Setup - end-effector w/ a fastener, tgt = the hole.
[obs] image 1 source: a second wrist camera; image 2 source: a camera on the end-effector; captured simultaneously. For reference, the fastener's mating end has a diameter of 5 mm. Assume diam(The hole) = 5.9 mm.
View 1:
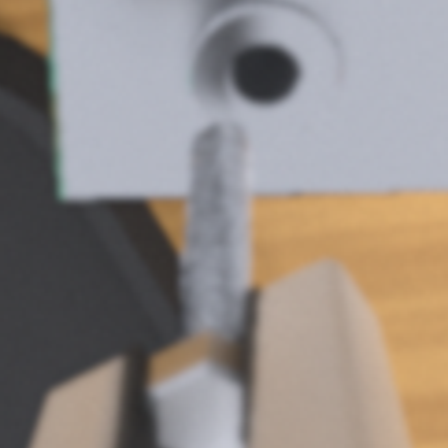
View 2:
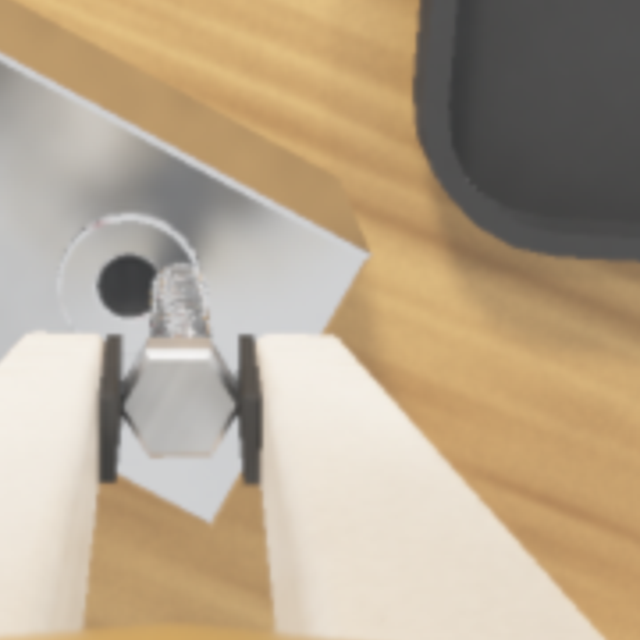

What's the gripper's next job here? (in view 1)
Move the fastener 3.3 mm right and 3.3 mm to the near side. Then push it straight in.

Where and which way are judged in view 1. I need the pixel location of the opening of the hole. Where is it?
x=264, y=76

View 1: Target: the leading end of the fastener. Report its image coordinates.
x=221, y=143

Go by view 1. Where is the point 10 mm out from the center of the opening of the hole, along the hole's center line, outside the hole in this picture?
x=263, y=137

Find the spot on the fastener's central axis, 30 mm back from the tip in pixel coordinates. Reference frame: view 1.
x=212, y=361

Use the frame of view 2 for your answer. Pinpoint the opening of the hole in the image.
x=129, y=287

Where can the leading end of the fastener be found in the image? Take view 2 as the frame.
x=180, y=289

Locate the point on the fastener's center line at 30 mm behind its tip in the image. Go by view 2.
x=179, y=380

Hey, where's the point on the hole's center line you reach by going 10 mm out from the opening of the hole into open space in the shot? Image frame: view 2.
x=126, y=313

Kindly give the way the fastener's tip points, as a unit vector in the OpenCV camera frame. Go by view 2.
[0.05, -0.19, 0.98]

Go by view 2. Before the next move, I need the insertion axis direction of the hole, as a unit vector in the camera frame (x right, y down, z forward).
[0.05, -0.19, 0.98]

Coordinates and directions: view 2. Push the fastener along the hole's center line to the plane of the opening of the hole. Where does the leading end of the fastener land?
x=180, y=276

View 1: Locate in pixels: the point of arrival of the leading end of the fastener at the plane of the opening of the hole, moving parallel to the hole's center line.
x=223, y=110
